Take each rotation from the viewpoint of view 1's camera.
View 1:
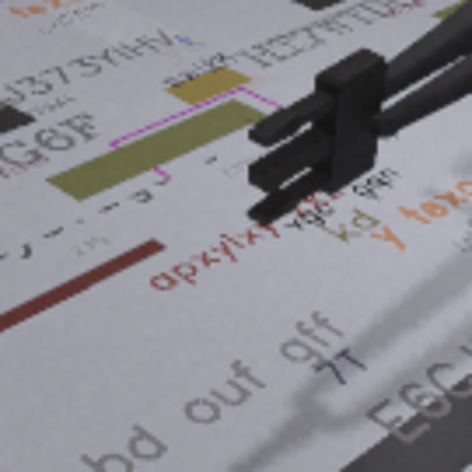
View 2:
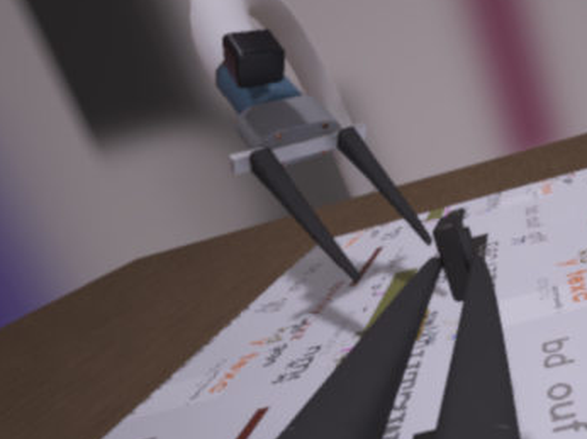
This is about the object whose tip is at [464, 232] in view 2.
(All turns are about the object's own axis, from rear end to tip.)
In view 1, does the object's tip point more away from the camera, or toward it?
toward

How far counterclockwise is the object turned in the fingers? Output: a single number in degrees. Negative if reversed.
-15
